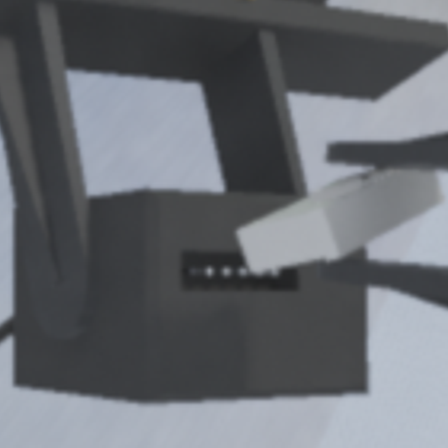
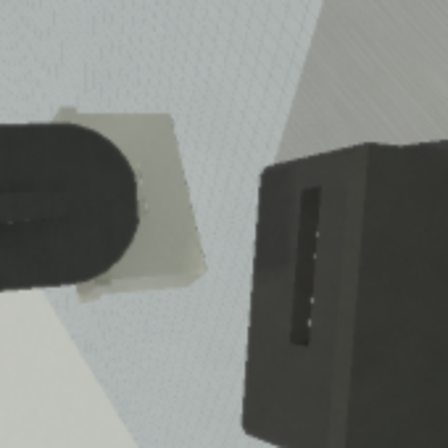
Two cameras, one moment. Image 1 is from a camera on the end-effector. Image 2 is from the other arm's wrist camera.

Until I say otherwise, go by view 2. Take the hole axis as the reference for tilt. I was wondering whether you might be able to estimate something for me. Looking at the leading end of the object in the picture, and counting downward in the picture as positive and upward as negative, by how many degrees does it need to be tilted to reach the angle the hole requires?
+8°
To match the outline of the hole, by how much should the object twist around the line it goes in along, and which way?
Clockwise, 20°.
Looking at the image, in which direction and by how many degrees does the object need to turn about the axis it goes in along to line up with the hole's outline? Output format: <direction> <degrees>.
clockwise 20
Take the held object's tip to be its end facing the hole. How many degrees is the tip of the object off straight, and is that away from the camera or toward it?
8°, away from the camera
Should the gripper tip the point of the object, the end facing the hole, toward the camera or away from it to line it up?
Toward the camera
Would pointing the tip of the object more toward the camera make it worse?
No
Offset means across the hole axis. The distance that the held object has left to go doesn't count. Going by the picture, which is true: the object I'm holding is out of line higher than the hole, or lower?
higher
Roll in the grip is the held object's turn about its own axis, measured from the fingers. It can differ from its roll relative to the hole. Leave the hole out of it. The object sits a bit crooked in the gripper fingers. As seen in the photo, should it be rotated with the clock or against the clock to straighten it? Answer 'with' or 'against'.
with
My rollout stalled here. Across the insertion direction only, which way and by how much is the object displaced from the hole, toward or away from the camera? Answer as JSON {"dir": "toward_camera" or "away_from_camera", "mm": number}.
{"dir": "toward_camera", "mm": 4.6}
